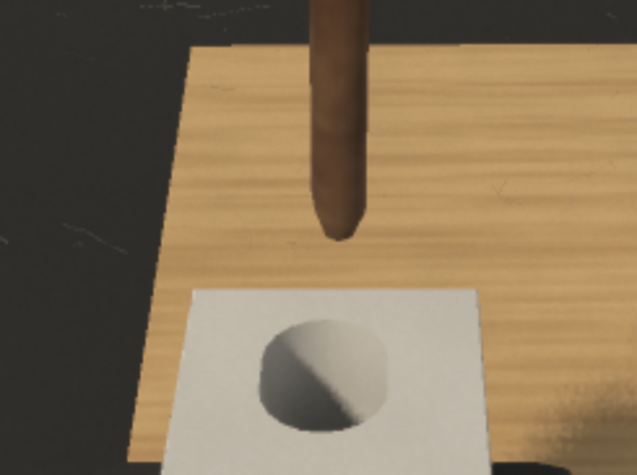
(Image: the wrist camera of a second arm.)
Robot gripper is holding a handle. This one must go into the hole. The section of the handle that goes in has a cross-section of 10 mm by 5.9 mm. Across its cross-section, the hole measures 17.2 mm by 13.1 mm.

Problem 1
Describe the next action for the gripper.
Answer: Swing the handle's rear end 4 degrees away from the camera, pivoting on its leading end. Turn it 9 degrees clockwise, as seen from its rear end. Move the handle 0.0255 m toward the camera. Then slide it straight in.
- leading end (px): (337, 224)
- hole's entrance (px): (324, 373)
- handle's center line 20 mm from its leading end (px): (338, 80)
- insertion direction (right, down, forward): [0.00, 0.90, 0.44]
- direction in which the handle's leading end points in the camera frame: [-0.02, 0.86, 0.50]
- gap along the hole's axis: 0.0003 m
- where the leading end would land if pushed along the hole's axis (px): (338, 226)
